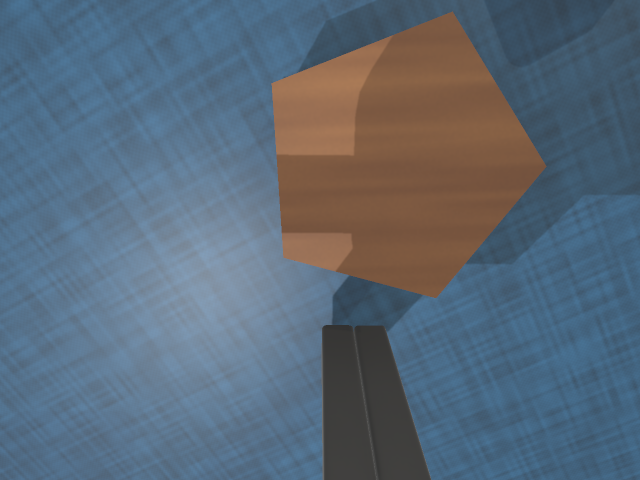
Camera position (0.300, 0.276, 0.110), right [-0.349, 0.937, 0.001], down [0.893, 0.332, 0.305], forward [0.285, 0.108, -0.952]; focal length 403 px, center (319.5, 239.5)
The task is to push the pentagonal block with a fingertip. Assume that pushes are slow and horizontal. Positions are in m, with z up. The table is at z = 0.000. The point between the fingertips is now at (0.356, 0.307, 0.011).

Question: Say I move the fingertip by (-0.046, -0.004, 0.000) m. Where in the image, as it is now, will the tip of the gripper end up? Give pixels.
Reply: (406, 187)

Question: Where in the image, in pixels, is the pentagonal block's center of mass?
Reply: (383, 161)

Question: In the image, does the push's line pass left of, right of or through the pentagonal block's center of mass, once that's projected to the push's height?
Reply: Right of it

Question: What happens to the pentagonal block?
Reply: It slides, and turns counterclockwise by about 20° (seen from above).
